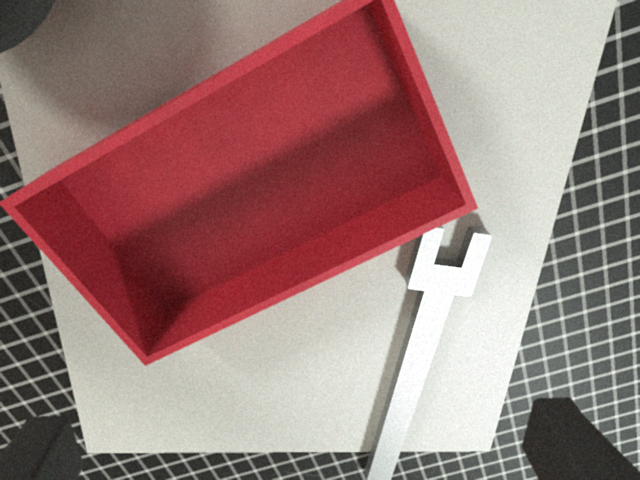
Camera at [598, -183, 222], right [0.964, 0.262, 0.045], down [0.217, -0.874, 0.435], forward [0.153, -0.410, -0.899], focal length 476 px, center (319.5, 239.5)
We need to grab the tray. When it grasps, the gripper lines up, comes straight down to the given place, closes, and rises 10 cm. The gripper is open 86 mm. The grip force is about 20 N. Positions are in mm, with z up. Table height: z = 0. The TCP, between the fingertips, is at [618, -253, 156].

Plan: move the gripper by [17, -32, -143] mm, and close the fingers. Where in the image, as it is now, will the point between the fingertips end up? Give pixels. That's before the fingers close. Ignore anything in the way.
[317, 251]

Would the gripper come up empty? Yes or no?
No

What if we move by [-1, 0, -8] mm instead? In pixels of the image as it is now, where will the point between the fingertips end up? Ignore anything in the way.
[299, 399]

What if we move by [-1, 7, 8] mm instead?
[312, 439]

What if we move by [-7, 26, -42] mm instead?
[303, 216]
